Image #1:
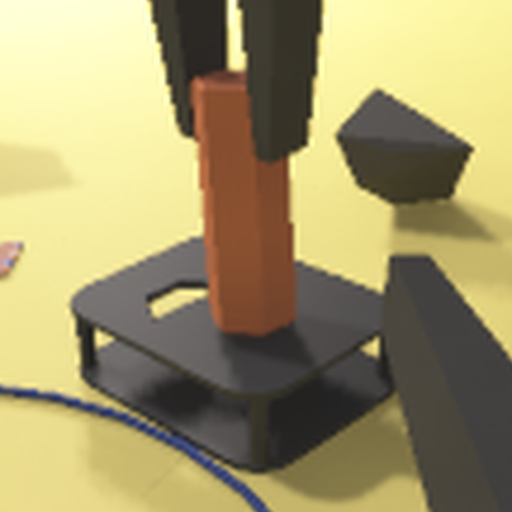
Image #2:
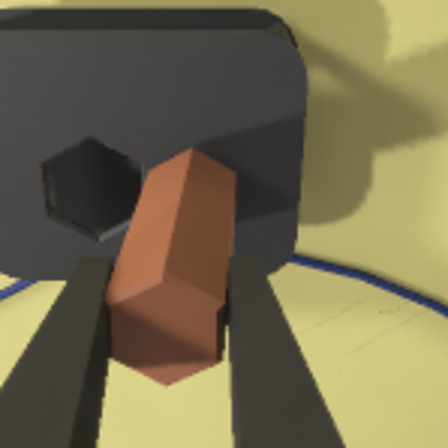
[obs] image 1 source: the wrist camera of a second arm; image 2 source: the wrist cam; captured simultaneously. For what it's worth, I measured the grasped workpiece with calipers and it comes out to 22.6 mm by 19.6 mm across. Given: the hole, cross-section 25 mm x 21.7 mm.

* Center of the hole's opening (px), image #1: (191, 301)
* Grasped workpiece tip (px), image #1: (253, 320)
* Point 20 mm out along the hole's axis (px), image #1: (186, 232)
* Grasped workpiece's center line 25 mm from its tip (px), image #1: (247, 226)
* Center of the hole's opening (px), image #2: (94, 190)
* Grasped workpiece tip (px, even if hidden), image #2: (193, 193)
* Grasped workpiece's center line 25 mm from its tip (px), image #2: (183, 238)
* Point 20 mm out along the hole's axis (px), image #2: (84, 230)
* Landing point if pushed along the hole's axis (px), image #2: (193, 189)
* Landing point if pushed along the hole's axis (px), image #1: (254, 327)

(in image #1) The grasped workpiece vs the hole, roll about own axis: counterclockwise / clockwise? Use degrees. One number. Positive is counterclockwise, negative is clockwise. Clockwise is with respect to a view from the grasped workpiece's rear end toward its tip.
0

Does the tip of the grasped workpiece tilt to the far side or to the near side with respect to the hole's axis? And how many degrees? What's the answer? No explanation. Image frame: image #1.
Near side, 5°

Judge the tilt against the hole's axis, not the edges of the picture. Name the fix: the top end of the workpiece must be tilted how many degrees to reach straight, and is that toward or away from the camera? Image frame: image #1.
5 degrees toward the camera

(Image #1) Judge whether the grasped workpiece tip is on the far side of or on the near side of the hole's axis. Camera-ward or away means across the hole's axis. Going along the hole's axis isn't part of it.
Near side

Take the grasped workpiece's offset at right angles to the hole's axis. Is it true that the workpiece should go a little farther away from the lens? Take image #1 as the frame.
Yes

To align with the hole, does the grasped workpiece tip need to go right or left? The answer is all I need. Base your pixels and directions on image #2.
Left

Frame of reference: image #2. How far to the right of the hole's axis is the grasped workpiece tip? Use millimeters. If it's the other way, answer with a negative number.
22.4

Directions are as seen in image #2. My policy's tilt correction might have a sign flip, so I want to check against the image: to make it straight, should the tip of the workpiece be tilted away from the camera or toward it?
The tip should be tilted toward the camera.

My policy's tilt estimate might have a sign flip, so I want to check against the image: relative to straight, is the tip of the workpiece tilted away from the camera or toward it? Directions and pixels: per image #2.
The tip is tilted away from the camera.
